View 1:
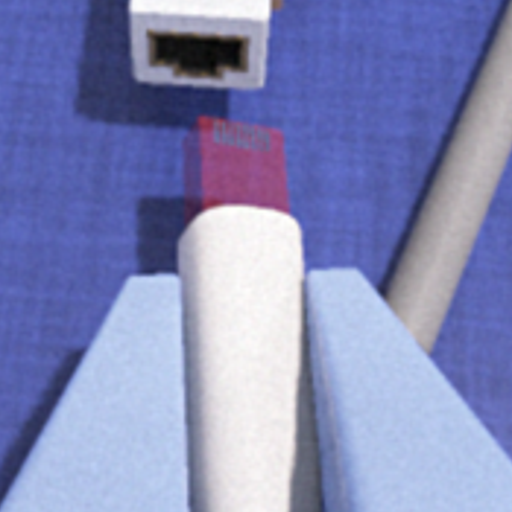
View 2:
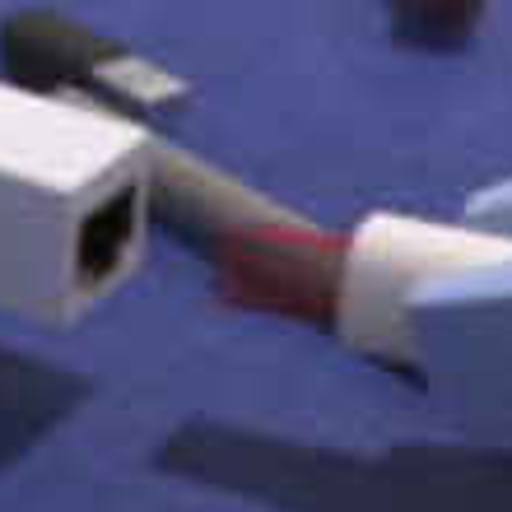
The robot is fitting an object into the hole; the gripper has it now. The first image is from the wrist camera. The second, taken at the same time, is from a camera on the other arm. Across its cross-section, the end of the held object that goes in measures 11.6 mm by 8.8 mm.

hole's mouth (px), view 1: (198, 51)
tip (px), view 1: (231, 135)
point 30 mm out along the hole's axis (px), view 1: (178, 247)
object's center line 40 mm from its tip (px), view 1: (250, 423)
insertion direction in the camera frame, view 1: [0.10, -0.84, 0.54]
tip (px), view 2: (228, 251)
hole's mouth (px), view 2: (106, 230)
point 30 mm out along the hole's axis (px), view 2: (354, 311)
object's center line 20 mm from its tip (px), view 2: (403, 289)
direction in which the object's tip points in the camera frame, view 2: [-0.92, -0.21, 0.34]
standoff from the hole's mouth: 0.0123 m
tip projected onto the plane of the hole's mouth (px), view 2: (130, 219)
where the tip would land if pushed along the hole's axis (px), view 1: (238, 58)

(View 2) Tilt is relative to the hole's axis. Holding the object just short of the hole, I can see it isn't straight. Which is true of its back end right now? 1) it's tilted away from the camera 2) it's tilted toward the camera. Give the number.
1

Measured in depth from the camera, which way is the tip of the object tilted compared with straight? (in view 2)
Toward the camera

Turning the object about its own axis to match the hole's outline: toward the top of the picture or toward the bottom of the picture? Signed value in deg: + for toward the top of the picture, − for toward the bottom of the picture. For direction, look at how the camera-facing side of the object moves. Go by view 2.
-20

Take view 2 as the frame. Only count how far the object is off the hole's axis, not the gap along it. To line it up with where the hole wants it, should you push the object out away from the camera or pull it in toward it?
Pull in

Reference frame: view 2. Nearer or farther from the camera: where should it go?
nearer

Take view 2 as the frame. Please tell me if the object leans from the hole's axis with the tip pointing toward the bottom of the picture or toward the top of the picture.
down

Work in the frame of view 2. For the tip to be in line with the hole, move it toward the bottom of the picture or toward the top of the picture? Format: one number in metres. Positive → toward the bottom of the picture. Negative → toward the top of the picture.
0.0019

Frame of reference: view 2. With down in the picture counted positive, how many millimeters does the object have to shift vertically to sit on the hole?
1.9 mm
